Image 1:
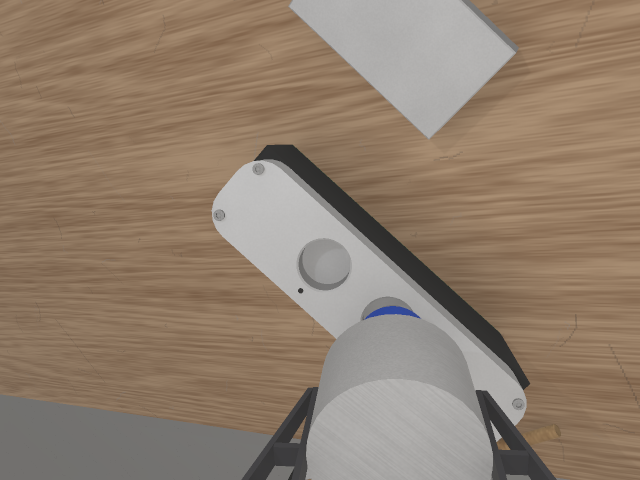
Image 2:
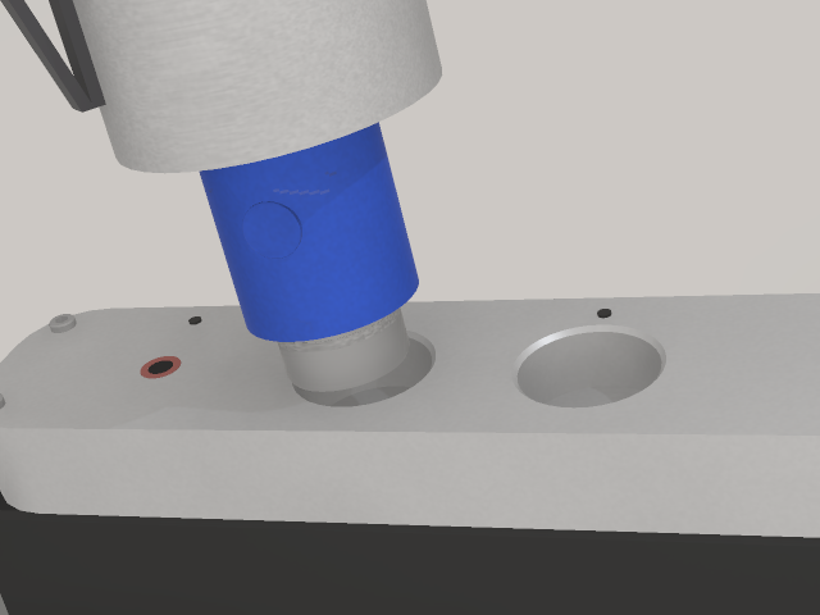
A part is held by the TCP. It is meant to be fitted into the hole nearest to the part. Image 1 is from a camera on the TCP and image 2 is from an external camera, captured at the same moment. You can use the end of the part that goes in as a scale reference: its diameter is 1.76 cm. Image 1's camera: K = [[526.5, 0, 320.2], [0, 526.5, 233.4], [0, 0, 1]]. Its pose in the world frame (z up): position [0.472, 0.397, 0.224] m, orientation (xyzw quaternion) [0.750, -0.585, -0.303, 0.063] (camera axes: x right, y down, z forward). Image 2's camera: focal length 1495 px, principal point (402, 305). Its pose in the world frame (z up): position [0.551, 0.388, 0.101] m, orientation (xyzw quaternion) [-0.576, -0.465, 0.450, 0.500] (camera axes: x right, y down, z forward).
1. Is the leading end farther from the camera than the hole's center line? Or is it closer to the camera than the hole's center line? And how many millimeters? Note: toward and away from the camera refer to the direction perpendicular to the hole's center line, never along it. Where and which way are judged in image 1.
0.7 mm farther

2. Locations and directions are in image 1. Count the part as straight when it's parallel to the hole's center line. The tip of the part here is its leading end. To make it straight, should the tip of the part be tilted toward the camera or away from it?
The tip should be tilted 6° away from the camera.
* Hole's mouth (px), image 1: (388, 323)
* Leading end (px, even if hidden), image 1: (392, 326)
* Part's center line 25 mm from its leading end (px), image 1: (394, 360)
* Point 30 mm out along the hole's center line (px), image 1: (388, 355)
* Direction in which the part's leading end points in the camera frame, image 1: [0.11, -0.27, 0.95]
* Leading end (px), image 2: (349, 362)
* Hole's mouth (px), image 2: (363, 366)
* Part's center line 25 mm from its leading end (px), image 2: (303, 197)
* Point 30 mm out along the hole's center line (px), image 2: (318, 171)
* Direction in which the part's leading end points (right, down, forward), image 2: [0.23, 0.90, 0.38]
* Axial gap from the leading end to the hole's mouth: 1.0 mm
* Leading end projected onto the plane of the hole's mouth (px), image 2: (350, 368)
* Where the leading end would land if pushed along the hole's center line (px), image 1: (392, 325)
